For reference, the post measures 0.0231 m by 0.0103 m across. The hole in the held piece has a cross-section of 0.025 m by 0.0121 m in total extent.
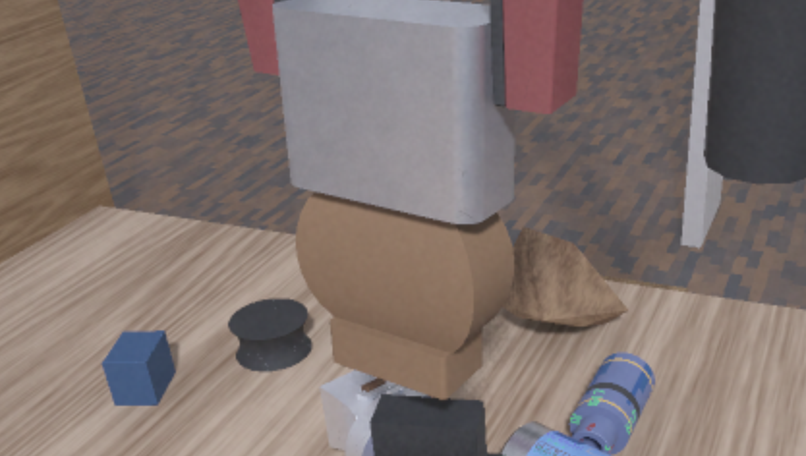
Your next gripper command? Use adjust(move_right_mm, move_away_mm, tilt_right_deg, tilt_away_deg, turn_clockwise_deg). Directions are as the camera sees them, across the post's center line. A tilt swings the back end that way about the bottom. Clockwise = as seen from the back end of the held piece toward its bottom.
adjust(3.3, -0.7, -3, -2, -21)

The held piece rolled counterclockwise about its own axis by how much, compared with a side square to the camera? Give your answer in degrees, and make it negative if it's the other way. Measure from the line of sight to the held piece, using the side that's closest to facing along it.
-36

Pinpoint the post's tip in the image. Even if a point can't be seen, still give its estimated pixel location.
[427, 411]

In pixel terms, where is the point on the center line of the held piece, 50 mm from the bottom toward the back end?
[396, 131]

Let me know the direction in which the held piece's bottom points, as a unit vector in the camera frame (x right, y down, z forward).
[0.03, 0.87, 0.49]

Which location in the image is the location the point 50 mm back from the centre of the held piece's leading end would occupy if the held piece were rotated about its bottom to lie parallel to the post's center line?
[383, 135]

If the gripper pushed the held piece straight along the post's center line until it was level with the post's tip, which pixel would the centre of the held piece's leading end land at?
[412, 411]

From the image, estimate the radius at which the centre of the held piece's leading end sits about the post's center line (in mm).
3 mm
